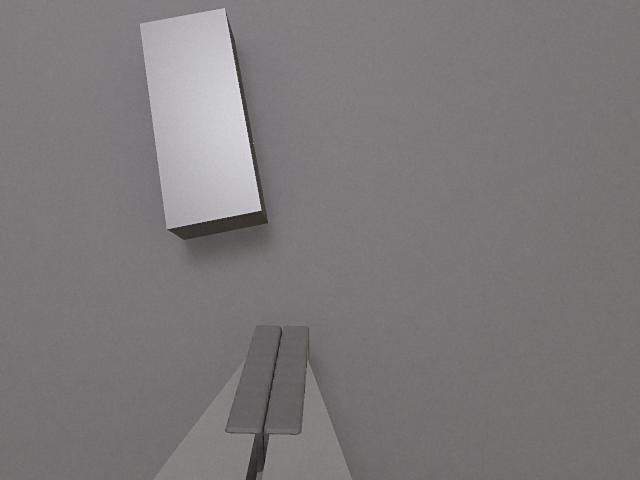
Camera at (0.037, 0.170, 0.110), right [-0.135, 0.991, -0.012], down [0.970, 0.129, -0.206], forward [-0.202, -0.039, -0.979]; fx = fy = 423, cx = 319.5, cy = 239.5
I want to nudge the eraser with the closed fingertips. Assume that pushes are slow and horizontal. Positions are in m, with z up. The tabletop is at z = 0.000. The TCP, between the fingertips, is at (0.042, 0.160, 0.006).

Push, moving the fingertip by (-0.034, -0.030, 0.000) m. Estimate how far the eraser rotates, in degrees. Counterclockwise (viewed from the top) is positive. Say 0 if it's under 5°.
-15
